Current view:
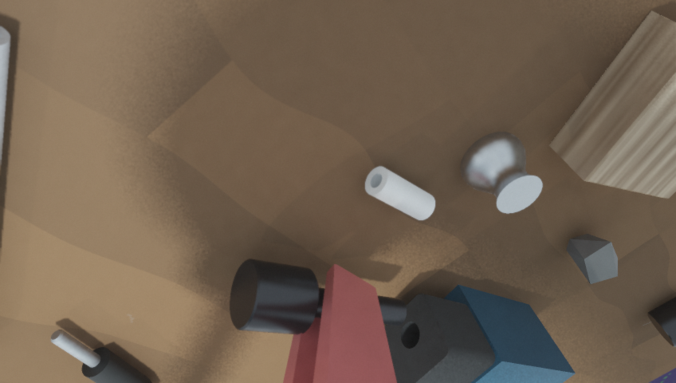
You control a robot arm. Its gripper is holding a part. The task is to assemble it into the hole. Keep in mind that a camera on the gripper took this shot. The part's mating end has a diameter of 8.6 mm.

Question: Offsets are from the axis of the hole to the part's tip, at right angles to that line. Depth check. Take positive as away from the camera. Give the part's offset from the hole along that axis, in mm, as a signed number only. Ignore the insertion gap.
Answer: -3.7
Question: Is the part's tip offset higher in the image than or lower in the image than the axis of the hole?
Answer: Higher
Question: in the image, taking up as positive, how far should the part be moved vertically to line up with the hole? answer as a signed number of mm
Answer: -6.6 mm
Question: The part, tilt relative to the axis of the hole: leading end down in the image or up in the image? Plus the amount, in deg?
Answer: Up, 4 deg
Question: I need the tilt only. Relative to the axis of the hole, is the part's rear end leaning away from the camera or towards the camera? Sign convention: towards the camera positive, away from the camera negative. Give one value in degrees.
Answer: -4
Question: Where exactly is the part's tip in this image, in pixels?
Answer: (397, 311)
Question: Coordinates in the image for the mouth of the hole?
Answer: (410, 334)
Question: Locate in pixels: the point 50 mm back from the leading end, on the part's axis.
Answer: (256, 295)
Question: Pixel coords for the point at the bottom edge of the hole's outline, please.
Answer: (408, 348)
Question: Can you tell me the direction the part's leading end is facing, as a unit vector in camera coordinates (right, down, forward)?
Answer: [0.83, 0.21, 0.51]
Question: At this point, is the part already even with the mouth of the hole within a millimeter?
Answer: No
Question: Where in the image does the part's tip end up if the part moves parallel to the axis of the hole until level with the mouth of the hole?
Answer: (420, 316)
